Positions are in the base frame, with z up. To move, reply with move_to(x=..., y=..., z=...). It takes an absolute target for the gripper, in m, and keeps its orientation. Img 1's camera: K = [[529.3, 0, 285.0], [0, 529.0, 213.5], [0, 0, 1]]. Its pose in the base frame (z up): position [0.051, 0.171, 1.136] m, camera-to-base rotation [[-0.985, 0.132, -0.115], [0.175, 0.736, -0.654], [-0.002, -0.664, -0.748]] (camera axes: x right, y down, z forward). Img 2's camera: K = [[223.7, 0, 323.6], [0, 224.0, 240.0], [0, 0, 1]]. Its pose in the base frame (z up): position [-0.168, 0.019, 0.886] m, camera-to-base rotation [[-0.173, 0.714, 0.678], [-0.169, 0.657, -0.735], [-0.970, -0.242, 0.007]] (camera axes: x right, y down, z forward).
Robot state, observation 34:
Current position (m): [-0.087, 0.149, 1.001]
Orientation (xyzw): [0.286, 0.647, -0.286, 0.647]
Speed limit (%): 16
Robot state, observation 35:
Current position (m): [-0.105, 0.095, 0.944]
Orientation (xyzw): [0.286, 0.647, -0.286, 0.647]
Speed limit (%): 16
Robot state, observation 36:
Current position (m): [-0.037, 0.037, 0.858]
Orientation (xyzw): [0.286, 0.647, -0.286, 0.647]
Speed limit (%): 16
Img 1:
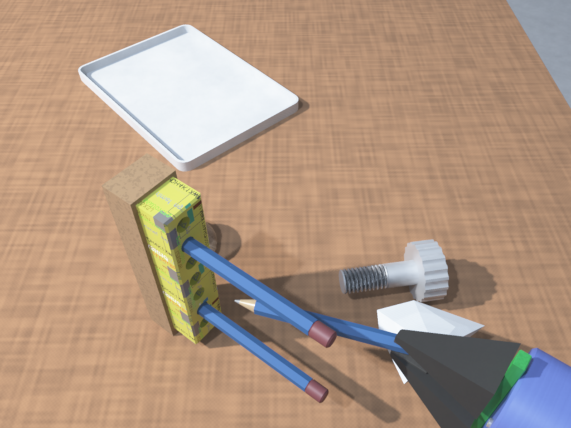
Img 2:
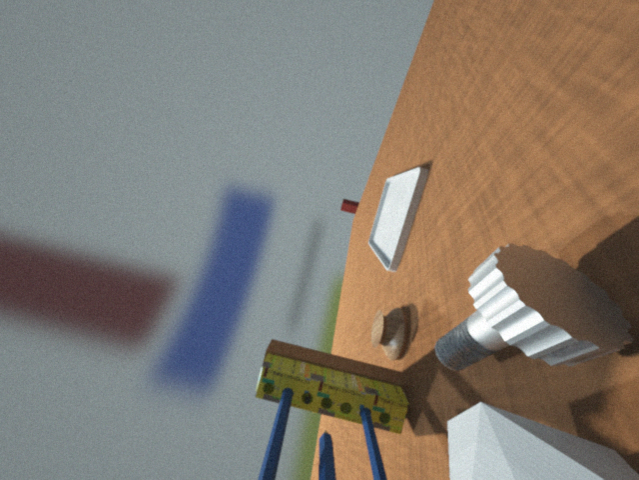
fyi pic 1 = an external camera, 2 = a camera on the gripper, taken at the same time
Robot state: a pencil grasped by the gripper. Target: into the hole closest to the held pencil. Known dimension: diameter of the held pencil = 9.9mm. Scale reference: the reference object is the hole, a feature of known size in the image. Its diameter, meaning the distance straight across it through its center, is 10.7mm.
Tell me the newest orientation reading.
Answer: [0.286, 0.647, -0.286, 0.647]
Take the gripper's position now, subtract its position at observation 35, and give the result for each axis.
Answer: [0.068, -0.058, -0.086]
